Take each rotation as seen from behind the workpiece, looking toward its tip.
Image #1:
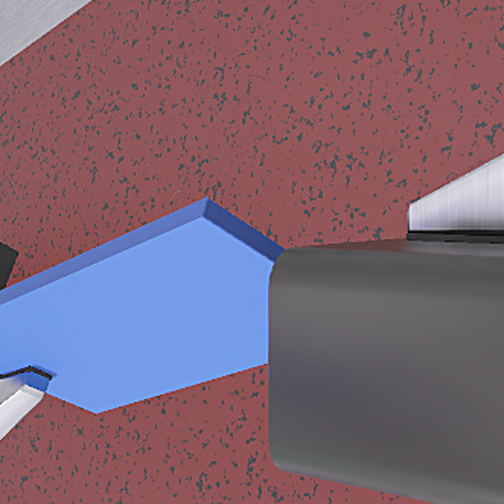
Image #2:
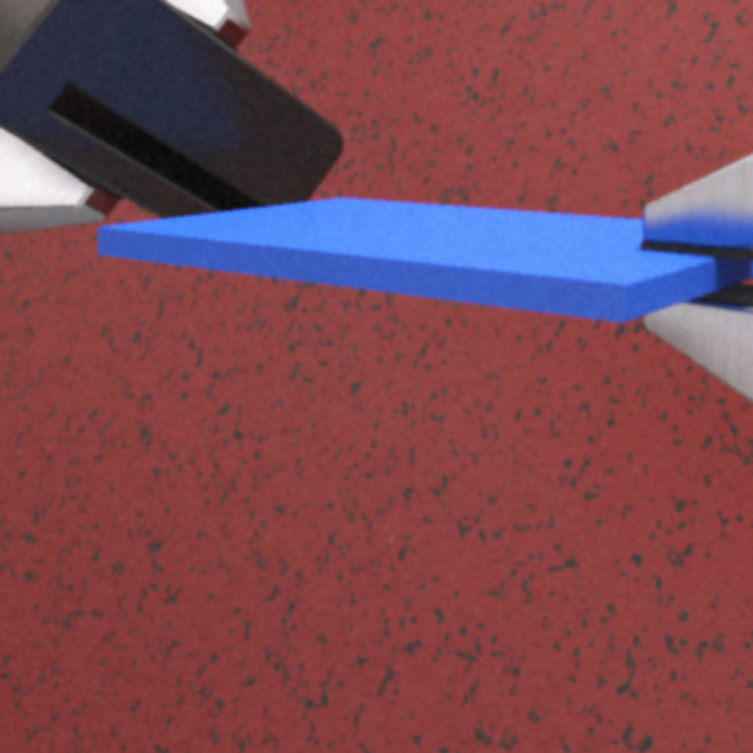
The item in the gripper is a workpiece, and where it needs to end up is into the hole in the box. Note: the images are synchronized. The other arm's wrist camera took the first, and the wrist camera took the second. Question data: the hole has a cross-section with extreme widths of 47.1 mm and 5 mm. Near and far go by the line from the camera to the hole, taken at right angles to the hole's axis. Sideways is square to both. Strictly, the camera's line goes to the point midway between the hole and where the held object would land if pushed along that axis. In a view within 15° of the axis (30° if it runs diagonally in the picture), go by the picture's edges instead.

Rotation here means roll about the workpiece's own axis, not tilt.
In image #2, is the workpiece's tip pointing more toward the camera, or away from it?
Away
